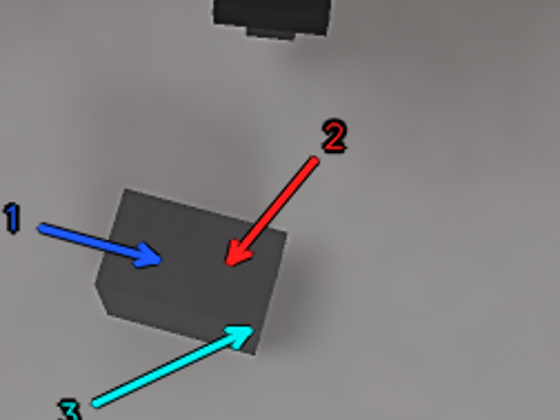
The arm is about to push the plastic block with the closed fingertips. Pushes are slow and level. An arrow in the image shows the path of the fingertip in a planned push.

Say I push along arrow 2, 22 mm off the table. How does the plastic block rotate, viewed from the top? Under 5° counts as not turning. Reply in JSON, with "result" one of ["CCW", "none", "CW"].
{"result": "CW"}

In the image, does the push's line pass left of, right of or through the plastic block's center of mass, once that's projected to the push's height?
Right of it

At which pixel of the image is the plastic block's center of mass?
(192, 275)

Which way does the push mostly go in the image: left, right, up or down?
down

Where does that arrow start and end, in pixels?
From (314, 160) to (230, 261)
